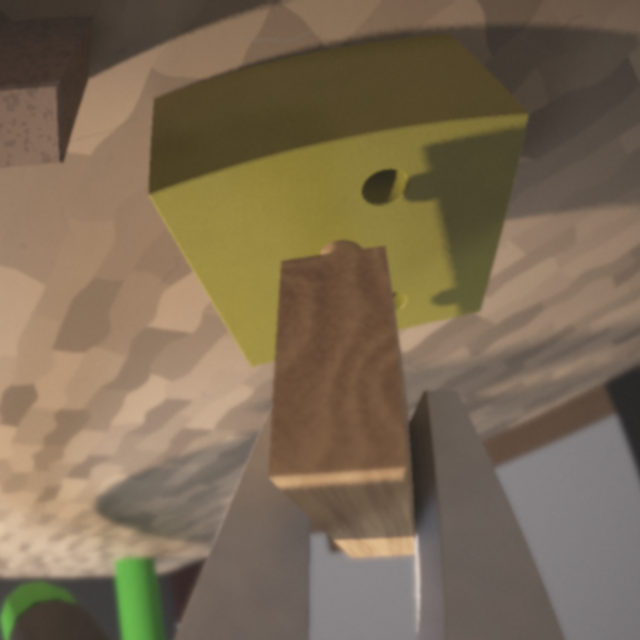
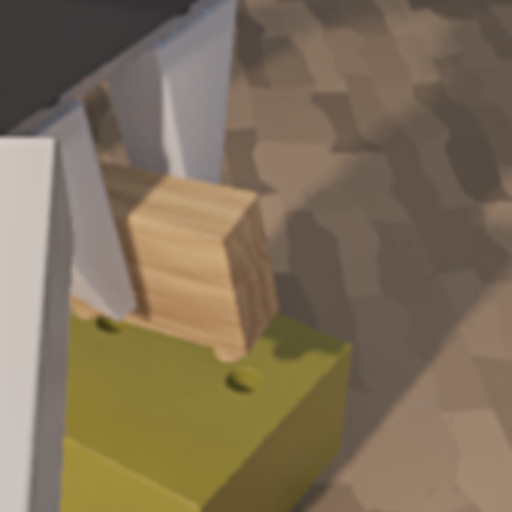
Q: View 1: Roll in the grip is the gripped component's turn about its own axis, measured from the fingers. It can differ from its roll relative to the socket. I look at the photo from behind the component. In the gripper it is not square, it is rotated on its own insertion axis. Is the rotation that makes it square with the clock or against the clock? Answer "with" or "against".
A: with

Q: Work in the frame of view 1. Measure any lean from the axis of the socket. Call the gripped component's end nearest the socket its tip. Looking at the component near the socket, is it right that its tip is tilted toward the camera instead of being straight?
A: No

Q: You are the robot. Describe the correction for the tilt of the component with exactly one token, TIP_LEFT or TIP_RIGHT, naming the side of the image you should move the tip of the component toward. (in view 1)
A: TIP_LEFT

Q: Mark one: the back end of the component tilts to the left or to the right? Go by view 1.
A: left

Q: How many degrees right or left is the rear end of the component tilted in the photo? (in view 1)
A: 10° left.

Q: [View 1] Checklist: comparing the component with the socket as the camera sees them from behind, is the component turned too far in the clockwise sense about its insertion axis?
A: No

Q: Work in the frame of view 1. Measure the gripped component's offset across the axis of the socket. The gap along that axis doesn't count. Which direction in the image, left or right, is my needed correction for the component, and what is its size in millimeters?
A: Right, 10 mm
